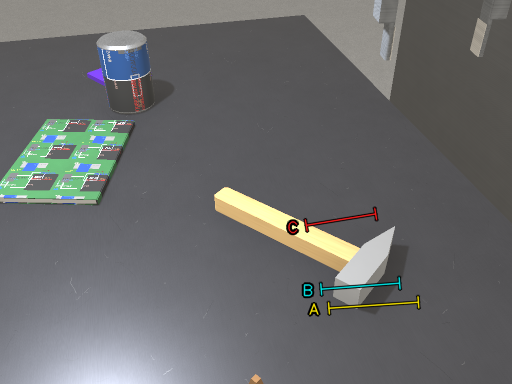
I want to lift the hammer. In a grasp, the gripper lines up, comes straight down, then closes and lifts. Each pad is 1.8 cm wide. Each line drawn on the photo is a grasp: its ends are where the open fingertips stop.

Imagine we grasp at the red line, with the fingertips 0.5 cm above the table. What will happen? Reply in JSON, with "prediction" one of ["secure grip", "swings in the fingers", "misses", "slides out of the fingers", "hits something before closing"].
{"prediction": "misses"}
